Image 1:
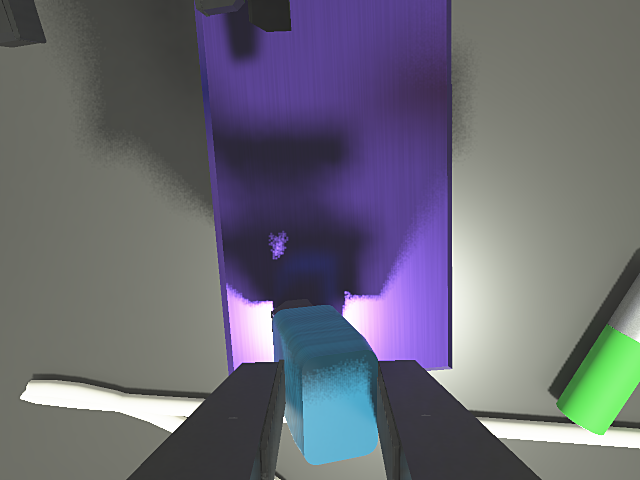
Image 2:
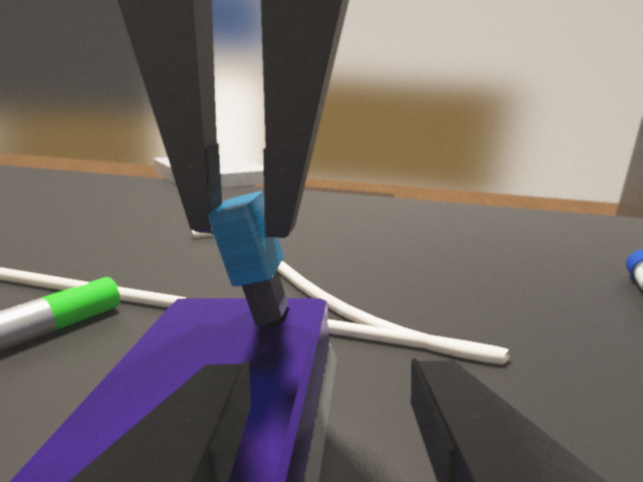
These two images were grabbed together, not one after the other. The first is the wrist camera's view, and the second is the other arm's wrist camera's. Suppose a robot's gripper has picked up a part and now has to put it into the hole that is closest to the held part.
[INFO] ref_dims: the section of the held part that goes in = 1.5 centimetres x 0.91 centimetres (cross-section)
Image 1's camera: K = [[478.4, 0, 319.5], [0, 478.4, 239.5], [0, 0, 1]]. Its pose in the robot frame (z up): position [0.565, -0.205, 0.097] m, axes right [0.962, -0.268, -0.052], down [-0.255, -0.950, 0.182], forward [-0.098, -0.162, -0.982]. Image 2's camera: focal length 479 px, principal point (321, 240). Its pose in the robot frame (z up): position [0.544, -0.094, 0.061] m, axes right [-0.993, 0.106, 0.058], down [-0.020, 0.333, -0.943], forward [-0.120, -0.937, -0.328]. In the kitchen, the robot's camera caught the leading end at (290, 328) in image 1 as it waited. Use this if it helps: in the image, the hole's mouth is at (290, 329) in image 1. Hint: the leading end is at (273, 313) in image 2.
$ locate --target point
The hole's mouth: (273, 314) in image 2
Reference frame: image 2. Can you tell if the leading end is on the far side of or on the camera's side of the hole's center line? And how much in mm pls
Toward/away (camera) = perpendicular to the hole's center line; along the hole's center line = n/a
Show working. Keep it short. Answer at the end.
Image 2: leading end at (273, 313), hole at (273, 314)
Image 1: leading end at (290, 328), hole at (290, 329)
Let g be the gap along the axis, d the offset away from image 2's camera, and s the offset to the right in image 2
s ≈ -0.2 mm
In image 2 it looks 0.6 mm out along the axis: 0.89 g + 0.45 d = 0.6
In image 1 it looks -0.4 mm out along the axis: 0.35 g + 0.89 d + 0.29 s = -0.4
Solving: g = 1.1 mm, d = -0.8 mm
So: camera's side, 0.8 mm

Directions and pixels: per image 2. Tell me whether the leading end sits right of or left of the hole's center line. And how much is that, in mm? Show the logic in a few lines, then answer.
Leading end at (273, 313), hole at (273, 314)
Gap along the axis ≈ 1.1 mm
Pushed straight in, it lands at (273, 316)
Its miss has a component of 0.5 px left
Scale that way ≈ 2.86 px/mm
Offset = 0.5 / 2.86 = 0.2 mm
So: left, 0.2 mm

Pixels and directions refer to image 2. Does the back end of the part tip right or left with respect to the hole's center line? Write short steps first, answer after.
Leading end at (273, 313)
30 mm back along its center line: (246, 234)
If it were straight, that would be at (265, 231)
The difference has a component of 19.1 px left
At about 3.04 px/mm, that's 19.1 / 3.04 = 6.3 mm
Its back end leans asin(6.3 / 30) = 12° that way, so its leading end points right
So: left

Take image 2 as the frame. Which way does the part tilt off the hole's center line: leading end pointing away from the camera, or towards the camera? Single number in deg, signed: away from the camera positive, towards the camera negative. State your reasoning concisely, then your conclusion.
If it were straight, the part would be seen about 63° from end-on
It's seen about 67° from end-on
Its back end leans 67 - 63 = 4° away from the camera, so its leading end points towards the camera
So: -4
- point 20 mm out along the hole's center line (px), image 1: (290, 363)
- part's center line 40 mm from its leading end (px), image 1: (339, 404)
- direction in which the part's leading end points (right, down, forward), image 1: [-0.28, -0.16, 0.95]
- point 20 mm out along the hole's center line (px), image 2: (268, 262)
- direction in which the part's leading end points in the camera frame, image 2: [0.27, 0.92, 0.28]
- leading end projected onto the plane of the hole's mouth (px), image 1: (290, 326)

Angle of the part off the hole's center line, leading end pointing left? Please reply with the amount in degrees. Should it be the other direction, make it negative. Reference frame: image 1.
13

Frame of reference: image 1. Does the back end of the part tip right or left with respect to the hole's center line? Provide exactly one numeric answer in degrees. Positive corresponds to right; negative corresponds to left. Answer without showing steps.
13
